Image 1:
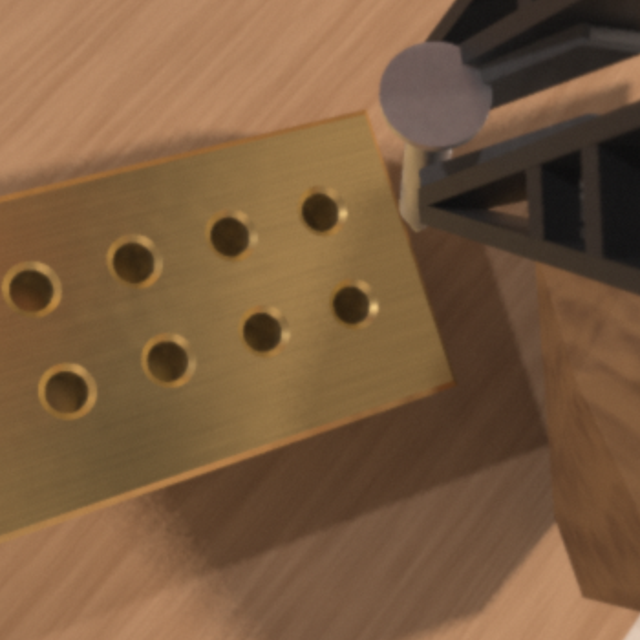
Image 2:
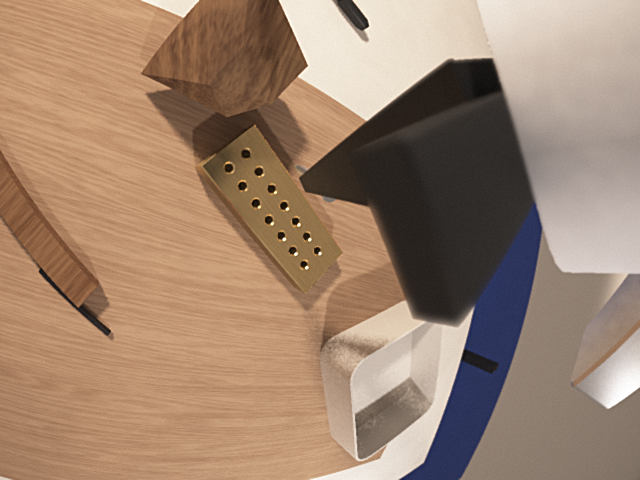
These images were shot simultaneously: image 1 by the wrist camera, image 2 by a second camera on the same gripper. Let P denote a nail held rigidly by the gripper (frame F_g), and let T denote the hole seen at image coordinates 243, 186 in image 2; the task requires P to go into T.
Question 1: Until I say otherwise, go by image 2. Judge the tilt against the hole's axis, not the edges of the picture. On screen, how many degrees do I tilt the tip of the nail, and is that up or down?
20.6°, down
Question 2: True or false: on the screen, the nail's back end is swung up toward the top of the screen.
False
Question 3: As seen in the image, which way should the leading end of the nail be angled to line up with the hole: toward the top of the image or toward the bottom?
bottom
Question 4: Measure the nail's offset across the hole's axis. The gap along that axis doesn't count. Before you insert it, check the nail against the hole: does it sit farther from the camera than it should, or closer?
Farther
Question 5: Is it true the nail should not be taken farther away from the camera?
Yes
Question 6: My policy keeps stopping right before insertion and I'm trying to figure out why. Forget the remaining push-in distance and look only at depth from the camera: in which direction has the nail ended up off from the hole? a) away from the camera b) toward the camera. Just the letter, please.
a
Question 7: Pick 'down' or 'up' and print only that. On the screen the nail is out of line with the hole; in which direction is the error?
up
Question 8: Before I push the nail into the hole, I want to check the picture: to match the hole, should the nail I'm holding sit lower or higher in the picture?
lower
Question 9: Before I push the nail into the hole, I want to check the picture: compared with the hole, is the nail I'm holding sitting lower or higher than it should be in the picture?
higher
